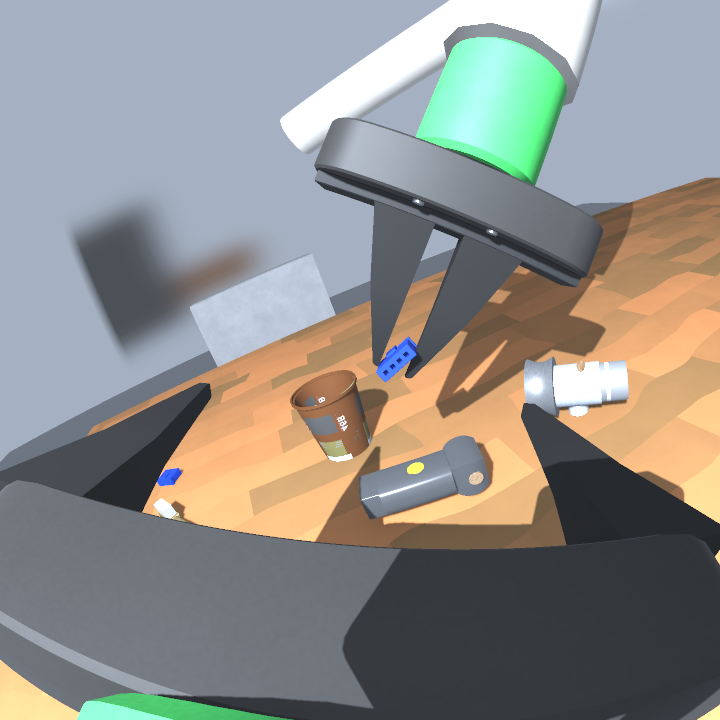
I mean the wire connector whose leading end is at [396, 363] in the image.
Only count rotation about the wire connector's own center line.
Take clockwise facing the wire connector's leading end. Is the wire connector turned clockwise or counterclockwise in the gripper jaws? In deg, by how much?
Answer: 25 degrees clockwise
